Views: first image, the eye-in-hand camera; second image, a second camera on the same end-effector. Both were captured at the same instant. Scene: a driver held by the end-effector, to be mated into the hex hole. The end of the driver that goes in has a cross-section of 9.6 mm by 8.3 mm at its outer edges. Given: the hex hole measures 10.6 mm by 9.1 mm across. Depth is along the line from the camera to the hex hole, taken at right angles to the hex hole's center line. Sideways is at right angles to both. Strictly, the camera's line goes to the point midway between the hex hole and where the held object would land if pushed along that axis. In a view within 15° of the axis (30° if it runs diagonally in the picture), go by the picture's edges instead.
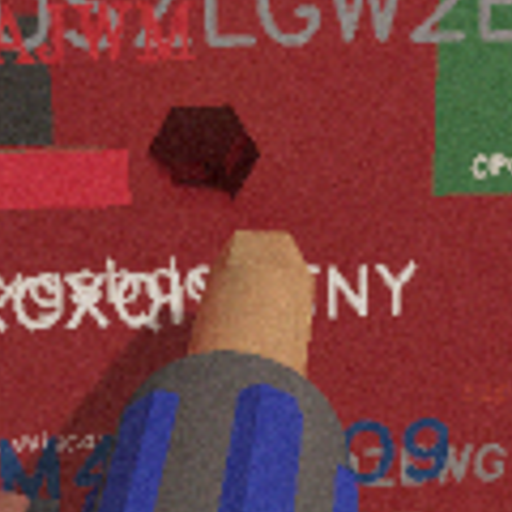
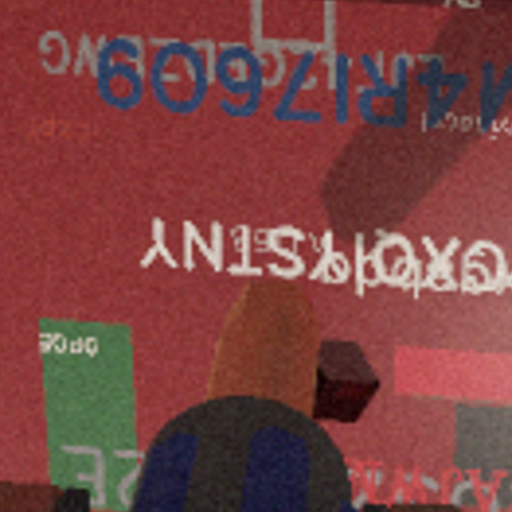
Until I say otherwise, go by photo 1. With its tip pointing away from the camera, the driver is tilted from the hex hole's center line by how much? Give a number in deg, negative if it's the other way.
+3
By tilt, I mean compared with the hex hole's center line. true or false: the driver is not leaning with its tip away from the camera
false
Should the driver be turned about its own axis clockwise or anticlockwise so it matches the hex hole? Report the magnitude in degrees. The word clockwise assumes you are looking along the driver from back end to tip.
2 degrees anticlockwise
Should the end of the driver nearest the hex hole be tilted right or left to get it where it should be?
left
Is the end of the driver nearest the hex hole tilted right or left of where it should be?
right
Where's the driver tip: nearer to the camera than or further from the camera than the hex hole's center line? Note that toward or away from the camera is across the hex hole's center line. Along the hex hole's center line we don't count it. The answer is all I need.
further
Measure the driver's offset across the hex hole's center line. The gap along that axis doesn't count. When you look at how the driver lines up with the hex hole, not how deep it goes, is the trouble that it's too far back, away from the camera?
Yes
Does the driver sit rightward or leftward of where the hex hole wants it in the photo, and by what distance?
Rightward, 2.5 mm
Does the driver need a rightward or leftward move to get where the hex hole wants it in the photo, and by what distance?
Leftward, 2.5 mm
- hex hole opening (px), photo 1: (202, 155)
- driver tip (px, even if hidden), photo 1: (261, 274)
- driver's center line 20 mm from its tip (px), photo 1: (246, 360)
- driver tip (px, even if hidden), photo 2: (273, 319)
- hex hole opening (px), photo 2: (331, 380)
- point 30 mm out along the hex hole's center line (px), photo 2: (268, 501)
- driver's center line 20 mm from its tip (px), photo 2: (260, 400)
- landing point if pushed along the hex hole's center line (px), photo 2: (287, 296)
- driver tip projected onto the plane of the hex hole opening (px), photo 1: (254, 247)
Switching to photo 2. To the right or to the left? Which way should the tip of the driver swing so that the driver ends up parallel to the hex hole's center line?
right
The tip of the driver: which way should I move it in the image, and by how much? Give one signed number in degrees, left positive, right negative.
-9°
